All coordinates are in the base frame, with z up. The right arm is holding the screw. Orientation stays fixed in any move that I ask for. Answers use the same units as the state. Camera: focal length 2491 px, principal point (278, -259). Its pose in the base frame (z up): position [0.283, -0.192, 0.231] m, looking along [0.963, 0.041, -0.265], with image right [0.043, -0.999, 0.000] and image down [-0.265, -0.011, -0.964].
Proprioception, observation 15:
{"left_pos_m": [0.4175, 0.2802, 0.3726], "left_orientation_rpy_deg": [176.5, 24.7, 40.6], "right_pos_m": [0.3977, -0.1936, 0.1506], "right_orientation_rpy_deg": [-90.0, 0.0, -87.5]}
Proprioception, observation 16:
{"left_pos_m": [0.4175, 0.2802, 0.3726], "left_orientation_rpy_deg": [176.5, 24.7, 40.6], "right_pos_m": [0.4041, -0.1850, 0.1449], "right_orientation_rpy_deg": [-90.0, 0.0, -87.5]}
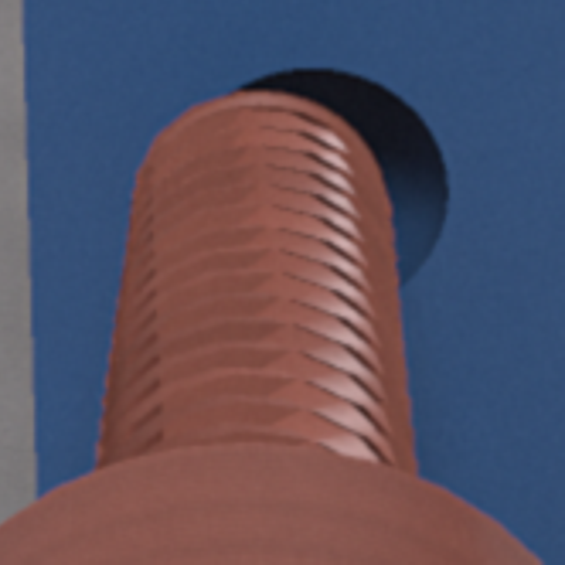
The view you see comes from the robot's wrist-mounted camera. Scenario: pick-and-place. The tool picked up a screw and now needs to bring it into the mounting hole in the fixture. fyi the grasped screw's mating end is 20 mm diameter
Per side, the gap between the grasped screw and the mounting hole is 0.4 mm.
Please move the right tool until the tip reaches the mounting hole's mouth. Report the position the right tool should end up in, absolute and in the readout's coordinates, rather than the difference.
[0.4044, -0.1890, 0.1458]

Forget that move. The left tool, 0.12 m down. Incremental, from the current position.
[0.0000, 0.0000, -0.1200]
